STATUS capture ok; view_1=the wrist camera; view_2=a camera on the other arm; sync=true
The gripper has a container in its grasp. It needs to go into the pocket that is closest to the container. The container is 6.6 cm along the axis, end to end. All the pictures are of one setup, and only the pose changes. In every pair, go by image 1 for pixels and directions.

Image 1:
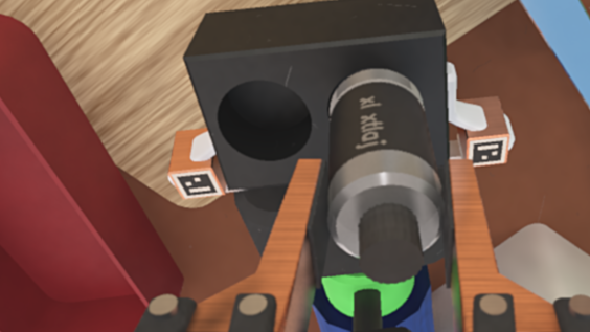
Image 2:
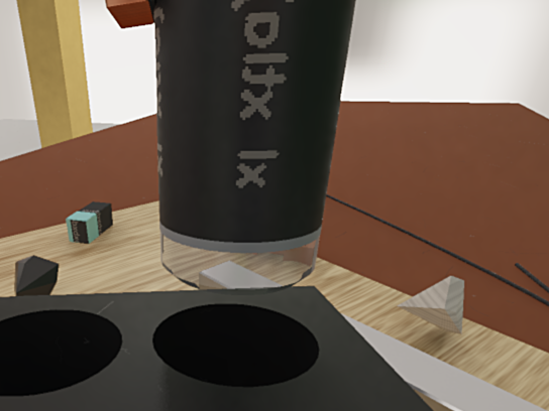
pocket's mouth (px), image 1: (373, 110)
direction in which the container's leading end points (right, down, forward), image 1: [-0.10, -0.65, 0.75]

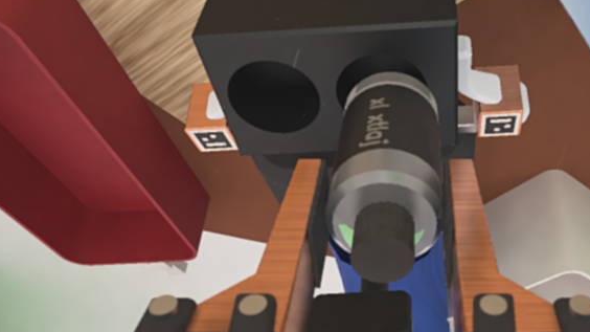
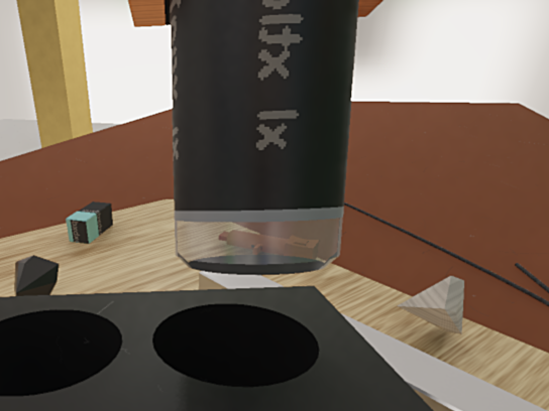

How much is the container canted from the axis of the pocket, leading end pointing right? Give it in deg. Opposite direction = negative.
1.3
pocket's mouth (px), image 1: (382, 93)
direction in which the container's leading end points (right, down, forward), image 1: [0.00, -0.63, 0.78]

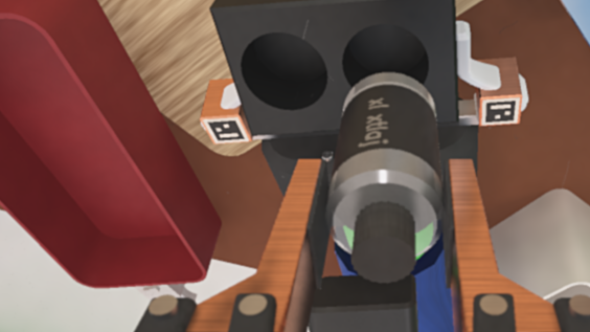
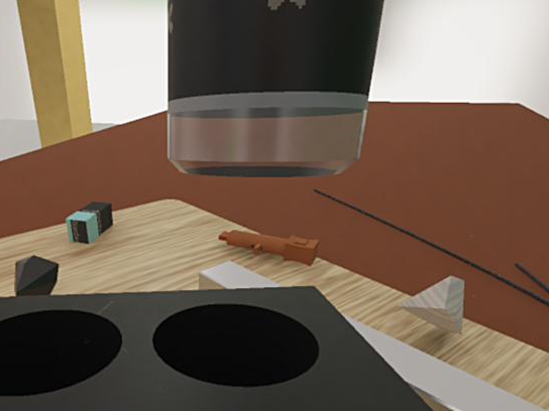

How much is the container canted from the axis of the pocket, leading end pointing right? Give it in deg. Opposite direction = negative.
-0.4
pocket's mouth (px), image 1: (385, 65)
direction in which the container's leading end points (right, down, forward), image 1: [-0.01, -0.62, 0.78]
